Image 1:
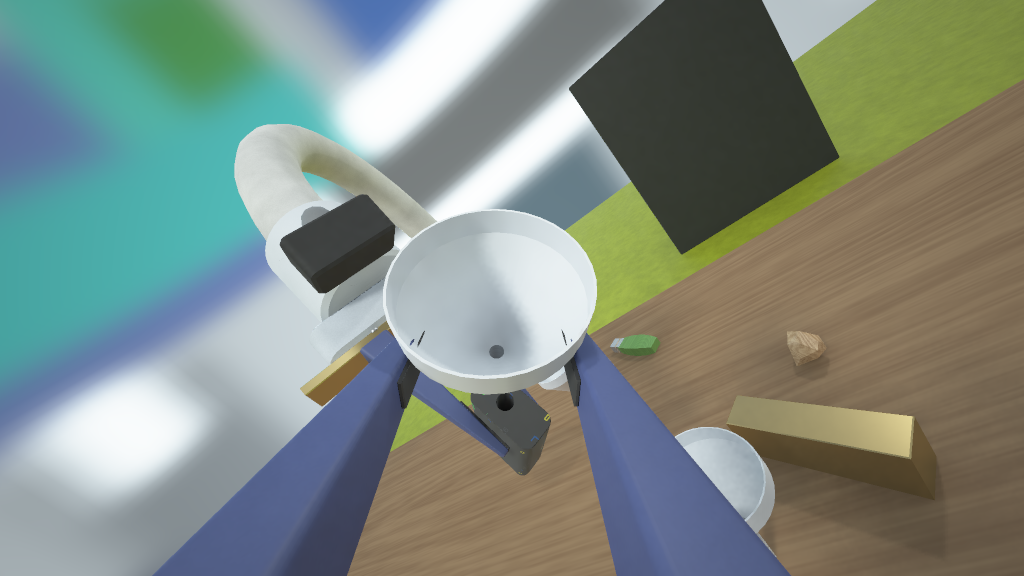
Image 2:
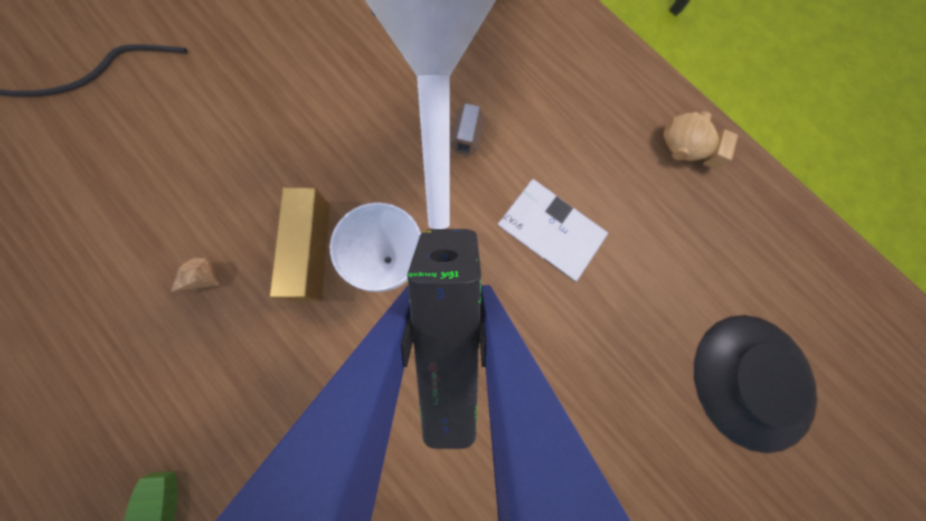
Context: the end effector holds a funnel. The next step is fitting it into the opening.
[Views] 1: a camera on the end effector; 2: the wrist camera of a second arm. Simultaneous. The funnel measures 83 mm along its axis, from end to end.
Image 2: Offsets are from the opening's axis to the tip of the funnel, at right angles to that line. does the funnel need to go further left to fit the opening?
no

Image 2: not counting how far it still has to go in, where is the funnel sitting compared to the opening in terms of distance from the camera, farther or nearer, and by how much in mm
nearer, 4.0 mm

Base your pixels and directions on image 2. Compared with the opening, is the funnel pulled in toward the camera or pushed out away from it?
Pulled in

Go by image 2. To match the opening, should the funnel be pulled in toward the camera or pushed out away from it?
Pushed out
